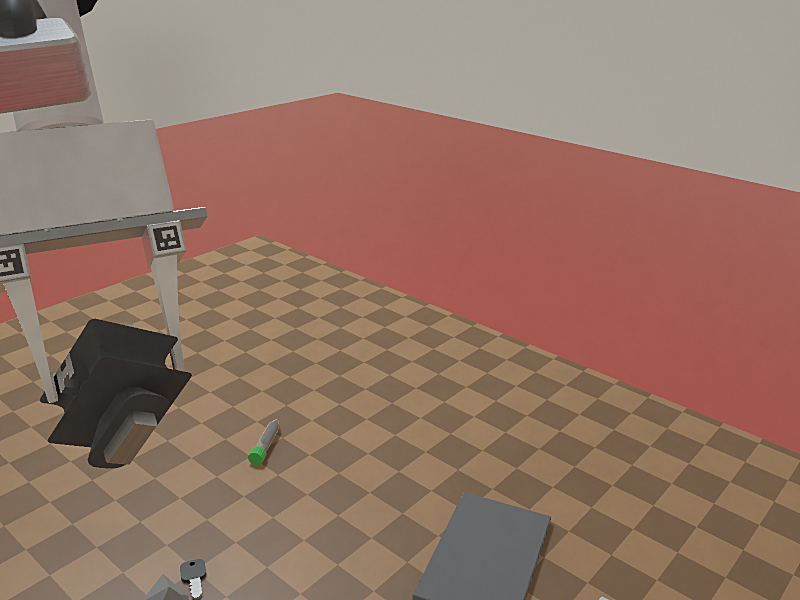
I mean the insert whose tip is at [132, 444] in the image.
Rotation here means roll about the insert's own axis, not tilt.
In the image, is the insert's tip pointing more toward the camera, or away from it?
Toward

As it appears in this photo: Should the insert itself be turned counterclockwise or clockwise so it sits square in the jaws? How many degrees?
Counterclockwise, 31.7°

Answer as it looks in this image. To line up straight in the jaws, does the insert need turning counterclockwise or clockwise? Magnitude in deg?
Counterclockwise, 31.7°
